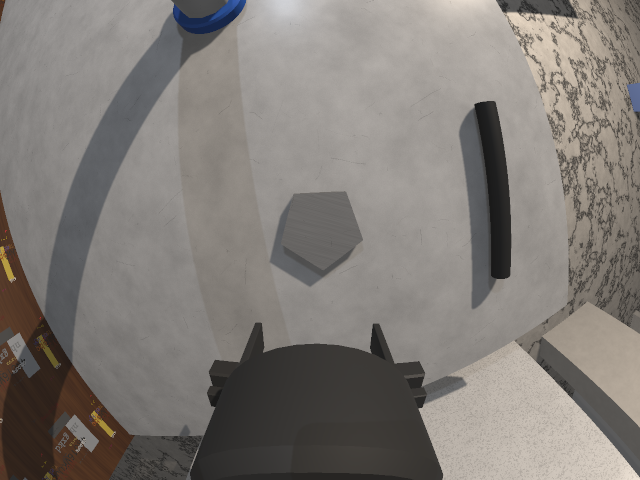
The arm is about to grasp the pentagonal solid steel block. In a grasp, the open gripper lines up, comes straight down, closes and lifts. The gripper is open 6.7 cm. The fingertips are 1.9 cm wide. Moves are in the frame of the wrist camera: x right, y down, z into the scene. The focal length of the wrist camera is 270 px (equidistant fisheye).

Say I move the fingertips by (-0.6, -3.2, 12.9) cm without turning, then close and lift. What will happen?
A finger catches its edge, and pushes it aside.

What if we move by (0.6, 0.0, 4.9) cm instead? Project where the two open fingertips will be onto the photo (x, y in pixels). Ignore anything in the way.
(283, 314) and (367, 314)

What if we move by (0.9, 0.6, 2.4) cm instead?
(282, 331) and (376, 331)

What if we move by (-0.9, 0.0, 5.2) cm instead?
(265, 312) and (347, 313)

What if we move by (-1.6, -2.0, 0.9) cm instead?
(241, 300) and (344, 302)

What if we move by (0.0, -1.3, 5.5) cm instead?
(276, 296) and (359, 297)

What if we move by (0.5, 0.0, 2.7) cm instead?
(277, 322) and (370, 322)

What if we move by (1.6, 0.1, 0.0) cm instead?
(288, 337) and (394, 335)

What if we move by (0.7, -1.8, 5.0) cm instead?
(283, 292) and (368, 292)
